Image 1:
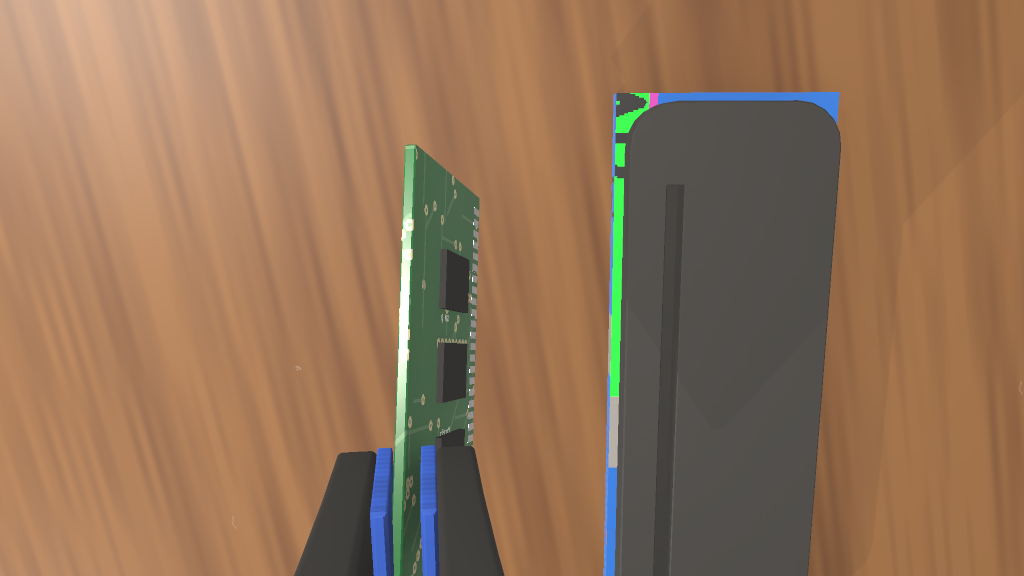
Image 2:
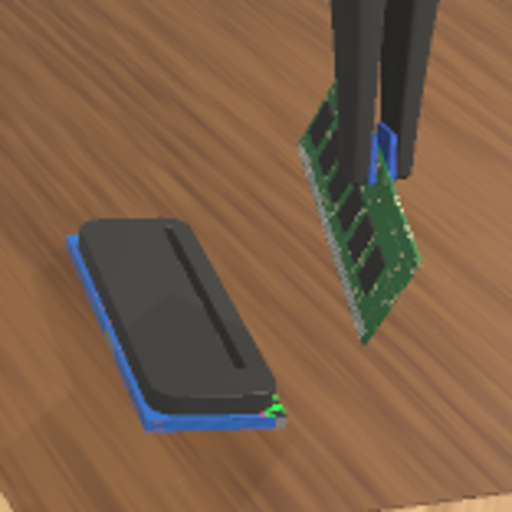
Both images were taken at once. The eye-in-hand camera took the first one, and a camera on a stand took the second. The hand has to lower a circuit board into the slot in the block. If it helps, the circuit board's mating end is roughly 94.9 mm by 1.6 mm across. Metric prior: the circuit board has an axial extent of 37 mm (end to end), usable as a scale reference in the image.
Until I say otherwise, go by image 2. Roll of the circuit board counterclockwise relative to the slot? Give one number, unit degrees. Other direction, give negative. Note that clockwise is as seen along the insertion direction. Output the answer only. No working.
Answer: 0
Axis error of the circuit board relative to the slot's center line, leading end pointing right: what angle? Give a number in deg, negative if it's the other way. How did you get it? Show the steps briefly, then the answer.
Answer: Leading end at (329, 241)
30 mm back along its center line: (371, 173)
If it were straight, that would be at (346, 158)
The difference has a component of 27.2 px right
At about 3.33 px/mm, that's 27.2 / 3.33 = 8.2 mm
Its rear end leans asin(8.2 / 30) = 16° that way, so its leading end points left
Final answer: -16
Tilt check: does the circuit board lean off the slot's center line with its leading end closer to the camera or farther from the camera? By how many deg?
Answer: farther, 11°
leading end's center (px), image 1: (468, 462)
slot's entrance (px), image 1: (667, 426)
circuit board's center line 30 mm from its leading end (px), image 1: (414, 493)
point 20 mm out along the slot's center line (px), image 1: (690, 468)
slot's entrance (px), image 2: (201, 293)
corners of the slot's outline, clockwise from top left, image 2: (162, 228), (172, 228), (245, 366), (235, 366)
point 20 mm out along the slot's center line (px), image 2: (210, 240)
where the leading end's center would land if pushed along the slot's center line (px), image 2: (319, 291)
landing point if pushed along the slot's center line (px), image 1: (473, 424)
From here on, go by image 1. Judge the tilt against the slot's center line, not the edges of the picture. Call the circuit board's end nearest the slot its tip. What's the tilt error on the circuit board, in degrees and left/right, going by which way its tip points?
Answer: 8° right
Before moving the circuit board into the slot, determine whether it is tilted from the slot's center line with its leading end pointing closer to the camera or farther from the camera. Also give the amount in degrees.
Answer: farther, 18°
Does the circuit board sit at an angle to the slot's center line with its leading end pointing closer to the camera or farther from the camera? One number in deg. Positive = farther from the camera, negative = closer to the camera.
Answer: 18
